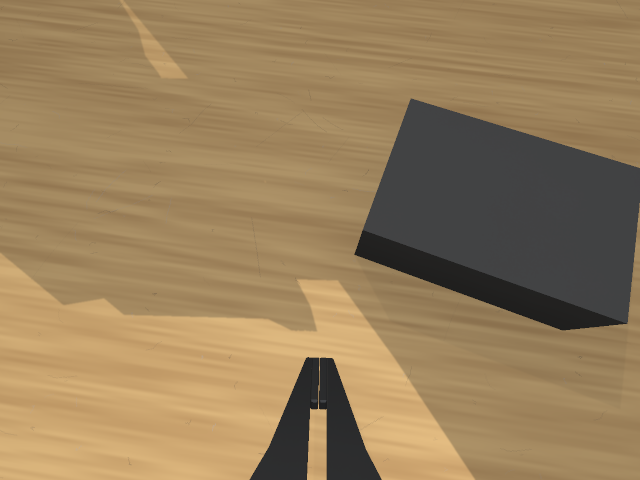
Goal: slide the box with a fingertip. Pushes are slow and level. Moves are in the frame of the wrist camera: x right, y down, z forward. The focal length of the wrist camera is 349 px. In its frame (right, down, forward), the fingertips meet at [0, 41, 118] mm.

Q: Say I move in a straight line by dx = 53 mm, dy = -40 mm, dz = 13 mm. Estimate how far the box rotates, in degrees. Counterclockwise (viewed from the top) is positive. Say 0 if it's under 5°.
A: 0
